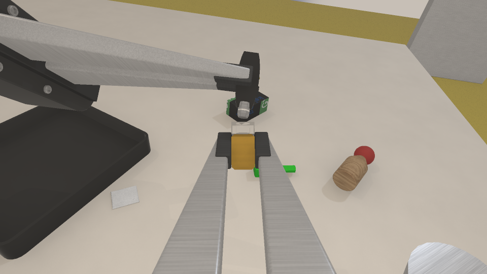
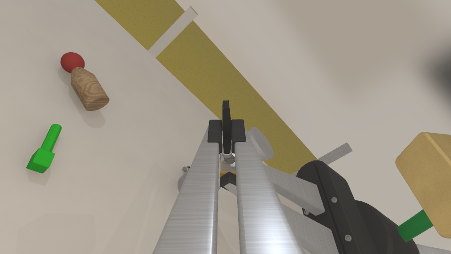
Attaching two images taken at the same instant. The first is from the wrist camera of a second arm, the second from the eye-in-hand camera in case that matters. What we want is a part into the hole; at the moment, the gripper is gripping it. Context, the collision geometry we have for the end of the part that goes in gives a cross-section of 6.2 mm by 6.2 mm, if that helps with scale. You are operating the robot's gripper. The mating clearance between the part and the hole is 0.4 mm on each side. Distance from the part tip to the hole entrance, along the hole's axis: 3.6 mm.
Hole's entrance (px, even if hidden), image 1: (242,123)
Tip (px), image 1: (242,117)
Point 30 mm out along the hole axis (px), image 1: (242,68)
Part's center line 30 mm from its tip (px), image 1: (249,64)
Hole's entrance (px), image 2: (229,159)
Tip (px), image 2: (226,155)
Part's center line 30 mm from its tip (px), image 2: (226,114)
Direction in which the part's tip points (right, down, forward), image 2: [0.01, 0.81, 0.58]
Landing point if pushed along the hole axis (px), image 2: (226,159)
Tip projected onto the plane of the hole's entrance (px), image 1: (242,124)

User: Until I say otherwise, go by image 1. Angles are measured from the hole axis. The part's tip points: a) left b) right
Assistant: a

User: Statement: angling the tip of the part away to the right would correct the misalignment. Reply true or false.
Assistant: true

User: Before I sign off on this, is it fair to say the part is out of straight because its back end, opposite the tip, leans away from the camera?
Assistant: Yes

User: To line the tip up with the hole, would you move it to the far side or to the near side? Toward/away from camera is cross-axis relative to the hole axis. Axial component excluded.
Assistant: Near side

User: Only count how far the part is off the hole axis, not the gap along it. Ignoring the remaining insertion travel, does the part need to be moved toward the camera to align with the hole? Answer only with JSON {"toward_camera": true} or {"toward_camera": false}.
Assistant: {"toward_camera": true}
